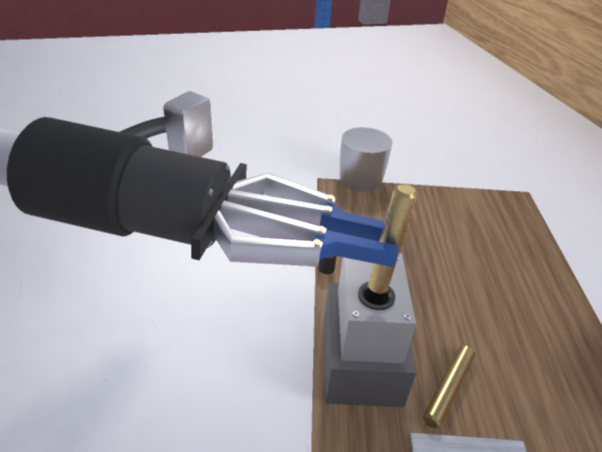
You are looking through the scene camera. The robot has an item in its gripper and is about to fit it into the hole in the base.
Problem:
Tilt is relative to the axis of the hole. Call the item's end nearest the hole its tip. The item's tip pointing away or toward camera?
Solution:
toward
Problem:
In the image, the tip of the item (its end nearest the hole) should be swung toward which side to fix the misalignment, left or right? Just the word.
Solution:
right
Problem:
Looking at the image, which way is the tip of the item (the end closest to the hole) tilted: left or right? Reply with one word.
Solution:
left
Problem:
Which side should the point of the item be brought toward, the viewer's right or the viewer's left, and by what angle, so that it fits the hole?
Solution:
The viewer's right, 3°
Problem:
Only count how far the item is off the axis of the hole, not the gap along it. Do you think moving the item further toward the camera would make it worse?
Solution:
Yes
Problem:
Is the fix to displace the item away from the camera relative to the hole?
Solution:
Yes
